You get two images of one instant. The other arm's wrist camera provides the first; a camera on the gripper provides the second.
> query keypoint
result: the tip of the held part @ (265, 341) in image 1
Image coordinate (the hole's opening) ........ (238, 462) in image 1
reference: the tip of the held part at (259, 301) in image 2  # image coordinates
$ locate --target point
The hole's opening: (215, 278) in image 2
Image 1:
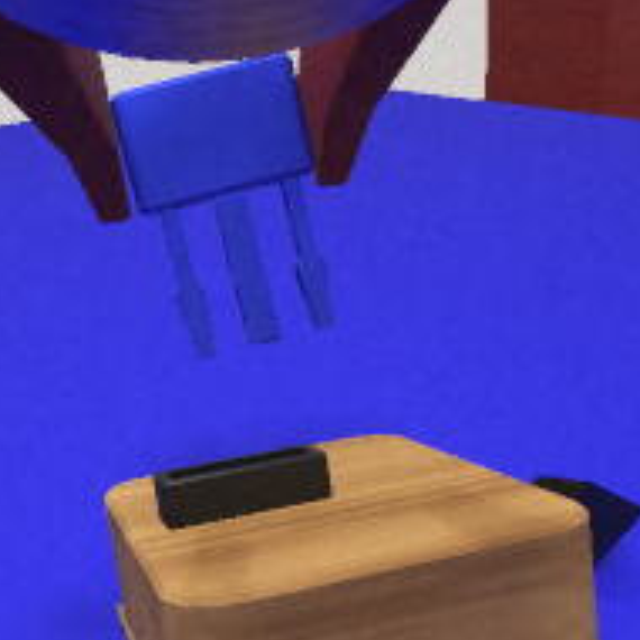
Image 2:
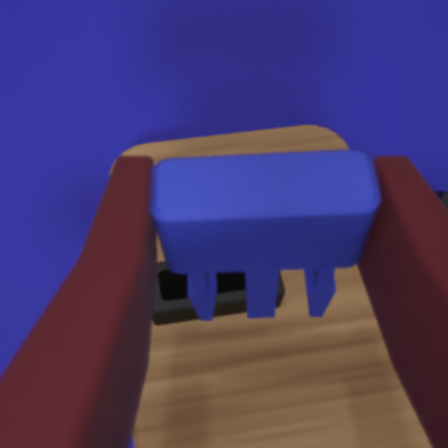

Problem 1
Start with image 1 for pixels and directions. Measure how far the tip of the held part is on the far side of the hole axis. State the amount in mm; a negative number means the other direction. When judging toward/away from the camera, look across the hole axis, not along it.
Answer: -13

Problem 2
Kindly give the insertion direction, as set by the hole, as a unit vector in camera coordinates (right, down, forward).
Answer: [0.14, 0.96, 0.24]

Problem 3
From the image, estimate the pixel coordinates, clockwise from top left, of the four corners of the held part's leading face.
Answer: (198, 357), (327, 323), (333, 325), (200, 360)

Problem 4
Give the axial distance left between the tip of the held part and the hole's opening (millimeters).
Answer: 22 mm

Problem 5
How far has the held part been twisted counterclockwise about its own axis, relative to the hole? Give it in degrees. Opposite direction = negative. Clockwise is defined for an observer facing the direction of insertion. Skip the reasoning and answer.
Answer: -9

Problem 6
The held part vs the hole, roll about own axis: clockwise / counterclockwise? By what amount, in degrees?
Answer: clockwise, 9°

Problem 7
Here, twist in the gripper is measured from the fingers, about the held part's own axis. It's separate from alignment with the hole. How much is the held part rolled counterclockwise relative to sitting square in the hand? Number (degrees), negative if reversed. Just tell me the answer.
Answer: 0

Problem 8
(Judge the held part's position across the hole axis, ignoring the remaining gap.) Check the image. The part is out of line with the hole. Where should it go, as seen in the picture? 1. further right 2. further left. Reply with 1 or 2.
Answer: 2

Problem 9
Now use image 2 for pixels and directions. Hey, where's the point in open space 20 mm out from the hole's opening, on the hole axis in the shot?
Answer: (220, 239)

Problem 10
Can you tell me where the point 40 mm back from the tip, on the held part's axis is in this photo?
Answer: (261, 190)

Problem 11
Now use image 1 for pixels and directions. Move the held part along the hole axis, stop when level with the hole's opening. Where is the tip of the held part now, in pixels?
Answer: (283, 471)

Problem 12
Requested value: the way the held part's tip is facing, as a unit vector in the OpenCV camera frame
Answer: [0.24, 0.94, 0.24]

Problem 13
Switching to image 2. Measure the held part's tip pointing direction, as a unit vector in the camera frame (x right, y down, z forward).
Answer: [0.08, 0.56, 0.82]

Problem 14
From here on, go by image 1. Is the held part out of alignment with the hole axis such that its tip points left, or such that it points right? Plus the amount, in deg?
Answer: right, 6°

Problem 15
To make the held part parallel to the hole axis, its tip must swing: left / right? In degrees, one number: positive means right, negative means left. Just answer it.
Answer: -6

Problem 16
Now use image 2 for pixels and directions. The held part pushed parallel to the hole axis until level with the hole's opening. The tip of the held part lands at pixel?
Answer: (248, 338)
